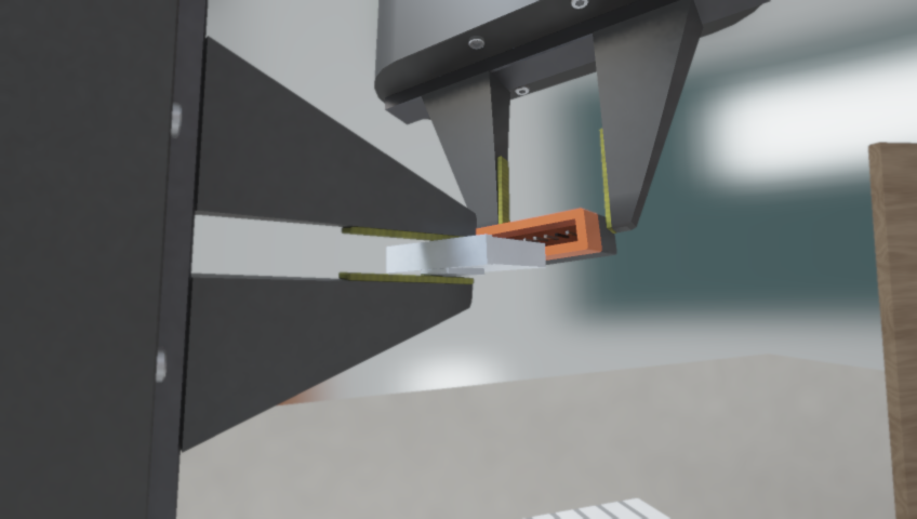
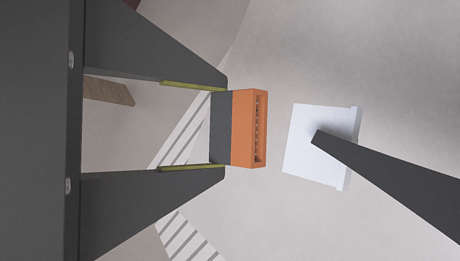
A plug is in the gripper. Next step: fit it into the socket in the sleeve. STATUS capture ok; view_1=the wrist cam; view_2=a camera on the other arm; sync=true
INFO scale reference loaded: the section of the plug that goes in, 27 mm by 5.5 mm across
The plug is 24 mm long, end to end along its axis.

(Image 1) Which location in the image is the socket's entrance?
[527, 238]
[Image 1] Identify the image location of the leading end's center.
[498, 259]
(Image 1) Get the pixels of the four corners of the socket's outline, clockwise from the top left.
[481, 236], [575, 218], [578, 241], [483, 256]
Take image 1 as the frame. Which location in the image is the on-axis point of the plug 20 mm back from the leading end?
[445, 255]
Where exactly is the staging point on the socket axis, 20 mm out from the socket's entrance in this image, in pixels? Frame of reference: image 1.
[489, 231]
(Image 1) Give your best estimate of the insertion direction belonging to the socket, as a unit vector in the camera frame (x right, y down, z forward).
[0.54, 0.05, 0.84]
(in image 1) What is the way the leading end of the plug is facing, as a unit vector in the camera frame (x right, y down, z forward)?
[0.64, 0.05, 0.77]
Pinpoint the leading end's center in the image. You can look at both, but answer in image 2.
[290, 137]
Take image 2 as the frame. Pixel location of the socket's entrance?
[259, 128]
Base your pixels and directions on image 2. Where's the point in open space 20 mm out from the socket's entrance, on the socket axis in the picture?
[304, 130]
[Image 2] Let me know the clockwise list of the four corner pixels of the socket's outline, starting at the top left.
[256, 94], [264, 96], [262, 161], [254, 162]
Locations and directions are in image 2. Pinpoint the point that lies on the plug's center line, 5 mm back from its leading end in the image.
[301, 140]
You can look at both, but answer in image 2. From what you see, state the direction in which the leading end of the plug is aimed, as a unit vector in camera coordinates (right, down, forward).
[-0.72, -0.14, 0.68]
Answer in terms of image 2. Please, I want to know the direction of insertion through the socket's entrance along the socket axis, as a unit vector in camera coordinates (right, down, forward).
[-0.74, -0.03, 0.67]
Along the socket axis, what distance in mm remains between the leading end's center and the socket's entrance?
11.1 mm
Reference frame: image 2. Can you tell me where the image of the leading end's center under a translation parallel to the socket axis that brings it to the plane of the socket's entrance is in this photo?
[267, 136]
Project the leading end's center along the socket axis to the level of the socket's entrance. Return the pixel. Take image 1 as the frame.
[518, 261]
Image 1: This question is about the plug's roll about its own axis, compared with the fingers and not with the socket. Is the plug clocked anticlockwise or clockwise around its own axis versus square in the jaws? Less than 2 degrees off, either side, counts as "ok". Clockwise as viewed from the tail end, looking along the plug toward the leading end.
anticlockwise
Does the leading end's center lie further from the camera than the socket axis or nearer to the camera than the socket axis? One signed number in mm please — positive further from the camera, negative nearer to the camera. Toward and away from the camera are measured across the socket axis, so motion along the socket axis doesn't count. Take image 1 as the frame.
1.5
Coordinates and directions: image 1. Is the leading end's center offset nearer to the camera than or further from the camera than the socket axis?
further
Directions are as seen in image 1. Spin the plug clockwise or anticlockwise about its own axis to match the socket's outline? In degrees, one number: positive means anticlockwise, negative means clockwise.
4
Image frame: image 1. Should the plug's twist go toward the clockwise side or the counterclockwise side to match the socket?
counterclockwise
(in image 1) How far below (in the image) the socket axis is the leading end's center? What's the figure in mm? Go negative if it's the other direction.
6.3
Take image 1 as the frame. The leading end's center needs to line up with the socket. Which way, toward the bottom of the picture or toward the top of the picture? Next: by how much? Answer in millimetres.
up, 6.3 mm
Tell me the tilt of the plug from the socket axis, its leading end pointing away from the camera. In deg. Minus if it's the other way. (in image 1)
-7
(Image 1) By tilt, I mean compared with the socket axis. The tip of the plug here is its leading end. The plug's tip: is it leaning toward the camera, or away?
toward
